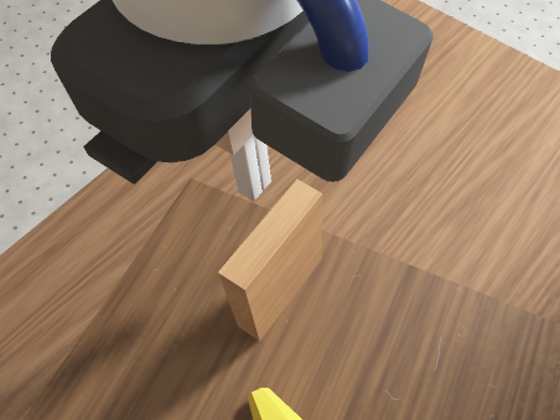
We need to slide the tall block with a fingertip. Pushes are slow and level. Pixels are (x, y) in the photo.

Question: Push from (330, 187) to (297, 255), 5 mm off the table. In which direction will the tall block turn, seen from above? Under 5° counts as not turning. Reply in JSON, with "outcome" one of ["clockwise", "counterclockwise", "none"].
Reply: {"outcome": "none"}
